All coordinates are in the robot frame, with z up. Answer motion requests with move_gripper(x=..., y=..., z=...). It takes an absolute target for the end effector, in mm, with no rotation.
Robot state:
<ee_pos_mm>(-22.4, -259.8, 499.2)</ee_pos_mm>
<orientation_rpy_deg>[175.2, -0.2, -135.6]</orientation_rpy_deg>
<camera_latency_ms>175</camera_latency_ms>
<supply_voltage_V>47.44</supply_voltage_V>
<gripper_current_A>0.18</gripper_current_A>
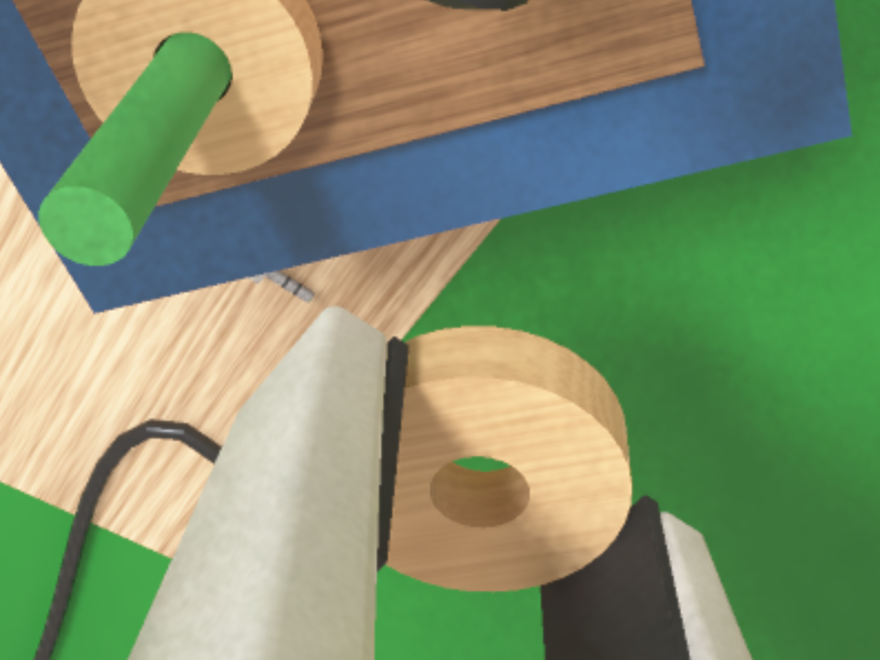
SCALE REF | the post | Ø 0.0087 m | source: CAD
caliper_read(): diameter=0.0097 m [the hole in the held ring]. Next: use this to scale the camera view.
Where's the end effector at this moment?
(-22.4, -259.8, 499.2)

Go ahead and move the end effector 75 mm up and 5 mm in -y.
move_gripper(x=-22.4, y=-264.8, z=574.2)

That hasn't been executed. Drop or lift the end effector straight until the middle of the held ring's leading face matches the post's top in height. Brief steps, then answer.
Now at (-22.4, -259.8, 499.2)
Move by (0.0, 0.0, -1.5)
x: -22.4 + 0.0 = -22.4
y: -259.8 + 0.0 = -259.8
z: 499.2 - 1.5 = 497.7
Answer: move_gripper(x=-22.4, y=-259.8, z=497.7)
